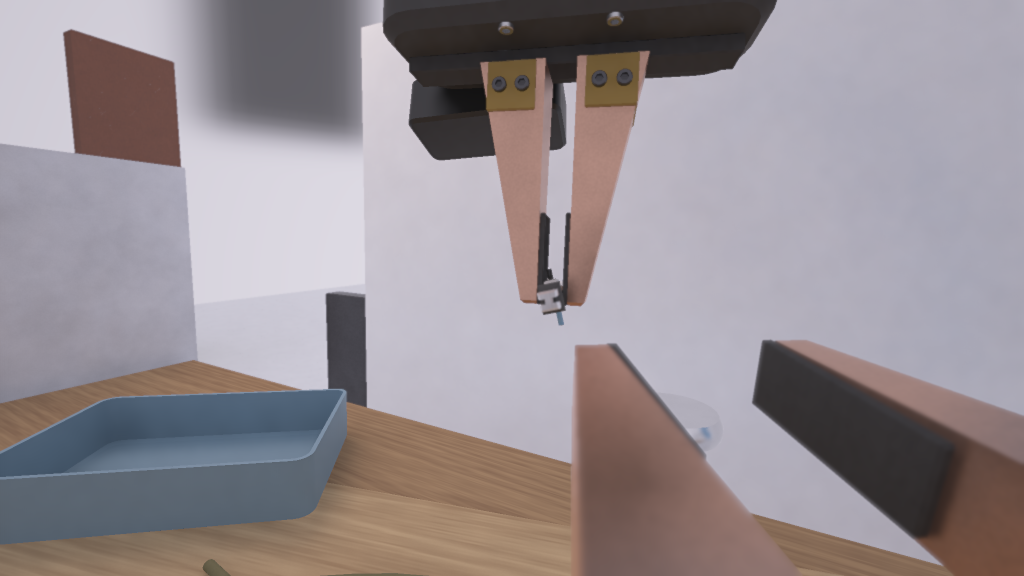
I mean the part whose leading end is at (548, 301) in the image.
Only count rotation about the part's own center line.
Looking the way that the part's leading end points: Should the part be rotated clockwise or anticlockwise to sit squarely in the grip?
anticlockwise
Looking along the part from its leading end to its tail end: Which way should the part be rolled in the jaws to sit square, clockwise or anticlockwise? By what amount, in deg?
clockwise, 14.3 degrees
